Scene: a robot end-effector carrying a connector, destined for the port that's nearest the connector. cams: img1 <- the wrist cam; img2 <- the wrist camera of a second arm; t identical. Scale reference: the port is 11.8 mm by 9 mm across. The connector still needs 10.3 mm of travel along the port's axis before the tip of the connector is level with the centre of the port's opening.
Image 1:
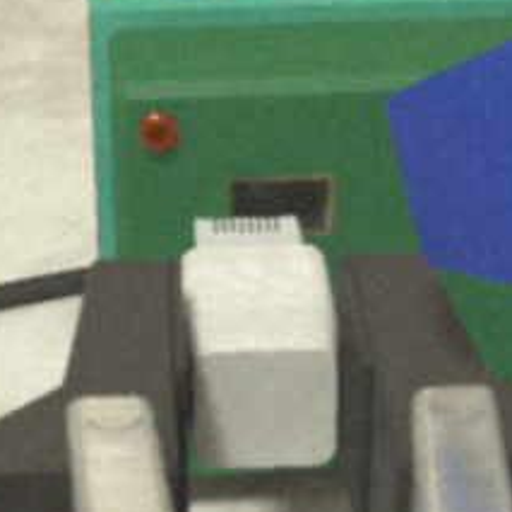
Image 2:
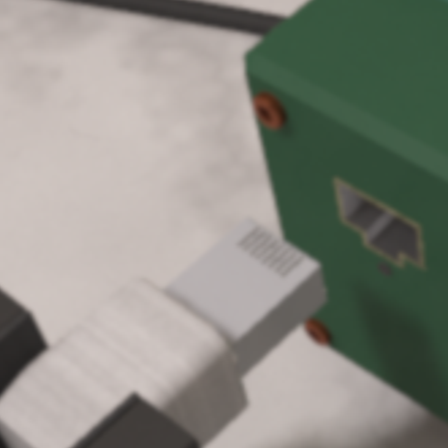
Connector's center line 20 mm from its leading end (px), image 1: [255, 326]
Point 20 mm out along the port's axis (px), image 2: [265, 334]

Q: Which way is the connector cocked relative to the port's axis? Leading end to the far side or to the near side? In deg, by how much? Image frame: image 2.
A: 1° to the near side
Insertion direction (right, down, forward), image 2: [0.62, -0.67, 0.41]

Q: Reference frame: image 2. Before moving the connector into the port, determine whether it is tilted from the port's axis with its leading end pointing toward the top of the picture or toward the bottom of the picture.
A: Down
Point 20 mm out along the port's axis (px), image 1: [299, 281]
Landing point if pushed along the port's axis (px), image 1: [237, 206]
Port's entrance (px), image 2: [379, 223]

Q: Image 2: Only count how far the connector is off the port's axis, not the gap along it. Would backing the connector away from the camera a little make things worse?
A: Yes

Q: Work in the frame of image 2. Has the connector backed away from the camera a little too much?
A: Yes
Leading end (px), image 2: [288, 257]
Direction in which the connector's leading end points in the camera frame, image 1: [-0.05, -0.41, 0.91]
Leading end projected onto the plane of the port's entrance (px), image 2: [346, 203]
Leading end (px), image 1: [245, 243]
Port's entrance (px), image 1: [280, 206]
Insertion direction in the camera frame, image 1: [-0.08, -0.41, 0.91]

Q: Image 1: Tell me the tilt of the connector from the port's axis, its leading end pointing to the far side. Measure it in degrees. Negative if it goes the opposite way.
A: 1

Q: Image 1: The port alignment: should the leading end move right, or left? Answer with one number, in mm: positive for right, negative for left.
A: 5
